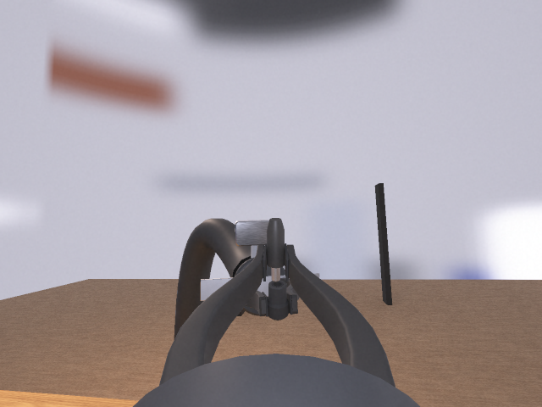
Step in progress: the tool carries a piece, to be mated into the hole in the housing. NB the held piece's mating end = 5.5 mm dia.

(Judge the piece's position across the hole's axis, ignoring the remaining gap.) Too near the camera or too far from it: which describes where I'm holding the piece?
Too near the camera.

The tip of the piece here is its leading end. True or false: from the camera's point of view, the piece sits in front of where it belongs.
True

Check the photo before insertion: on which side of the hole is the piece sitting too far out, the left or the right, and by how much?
The left, 1 mm
